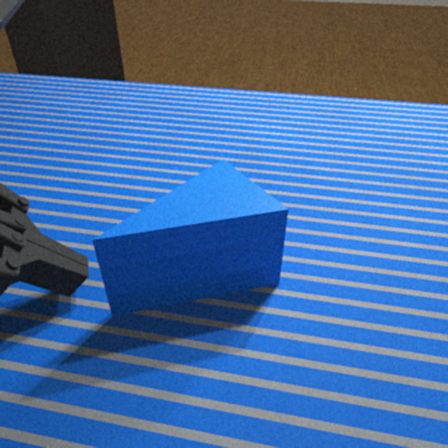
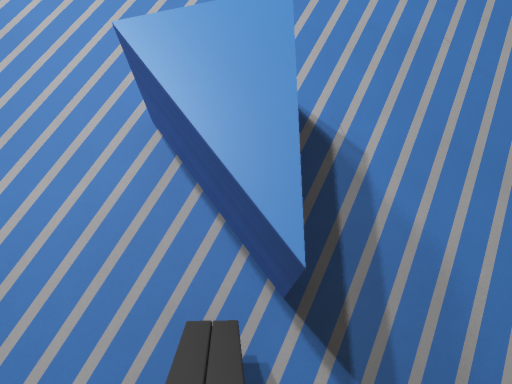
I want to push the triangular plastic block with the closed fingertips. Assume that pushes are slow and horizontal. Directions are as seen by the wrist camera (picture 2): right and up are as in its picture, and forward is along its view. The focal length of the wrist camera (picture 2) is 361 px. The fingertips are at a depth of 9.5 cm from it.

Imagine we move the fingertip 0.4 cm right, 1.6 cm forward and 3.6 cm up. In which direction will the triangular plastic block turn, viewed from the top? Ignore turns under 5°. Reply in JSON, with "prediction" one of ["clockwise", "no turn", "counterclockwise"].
{"prediction": "counterclockwise"}
